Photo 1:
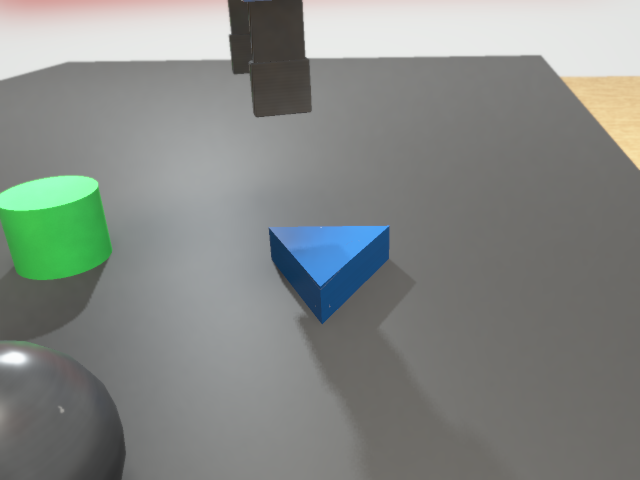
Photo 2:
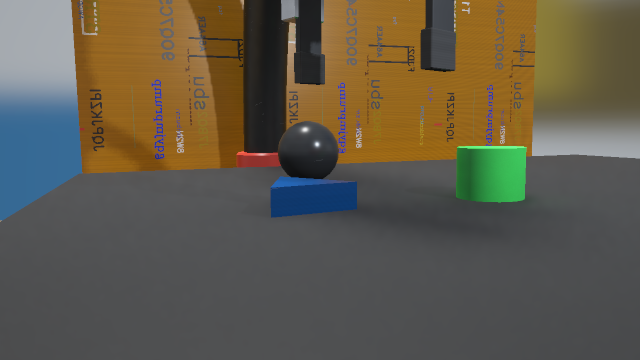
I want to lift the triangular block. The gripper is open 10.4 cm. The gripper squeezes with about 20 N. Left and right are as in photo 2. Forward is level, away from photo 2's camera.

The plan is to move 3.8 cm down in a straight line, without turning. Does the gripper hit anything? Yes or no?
No
